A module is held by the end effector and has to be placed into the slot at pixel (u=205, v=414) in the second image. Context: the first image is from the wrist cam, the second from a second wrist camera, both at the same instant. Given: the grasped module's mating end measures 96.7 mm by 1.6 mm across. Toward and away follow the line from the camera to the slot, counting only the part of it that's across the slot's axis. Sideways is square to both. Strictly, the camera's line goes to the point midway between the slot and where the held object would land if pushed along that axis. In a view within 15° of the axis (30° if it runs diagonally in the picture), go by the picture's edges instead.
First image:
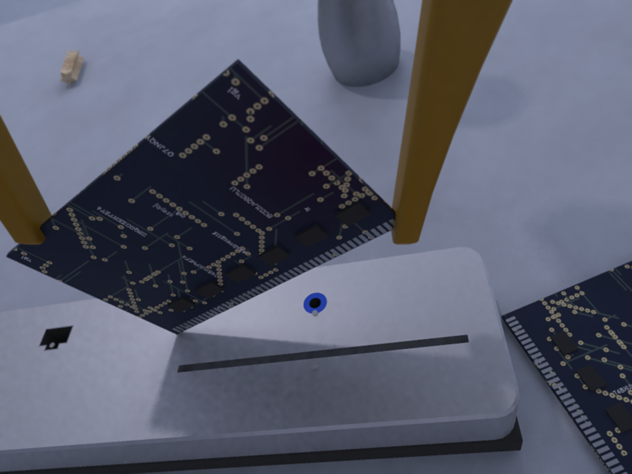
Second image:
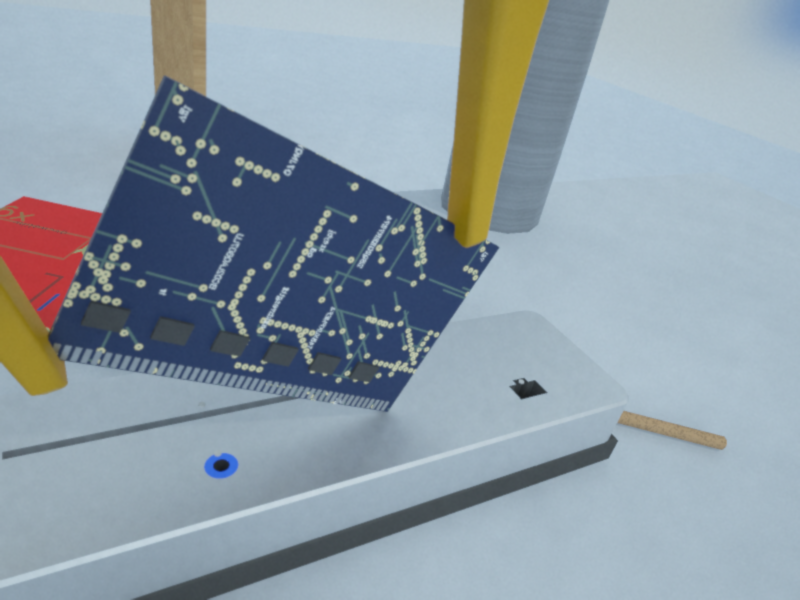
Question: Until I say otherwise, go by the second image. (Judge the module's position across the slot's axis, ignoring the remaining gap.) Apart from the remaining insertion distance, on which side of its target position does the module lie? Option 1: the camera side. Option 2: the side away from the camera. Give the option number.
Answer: 1

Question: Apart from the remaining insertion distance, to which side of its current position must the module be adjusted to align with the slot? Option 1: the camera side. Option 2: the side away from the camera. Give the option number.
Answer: 2

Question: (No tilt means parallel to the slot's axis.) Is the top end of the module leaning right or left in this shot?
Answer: Right.

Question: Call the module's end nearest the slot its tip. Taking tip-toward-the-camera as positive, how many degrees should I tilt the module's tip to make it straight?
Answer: -7.5 degrees

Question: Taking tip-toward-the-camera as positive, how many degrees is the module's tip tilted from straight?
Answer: 7.5 degrees

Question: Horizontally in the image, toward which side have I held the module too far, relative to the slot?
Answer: The right.

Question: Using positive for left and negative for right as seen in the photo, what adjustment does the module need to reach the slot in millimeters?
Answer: +11.7 mm

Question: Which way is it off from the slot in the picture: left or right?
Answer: Right
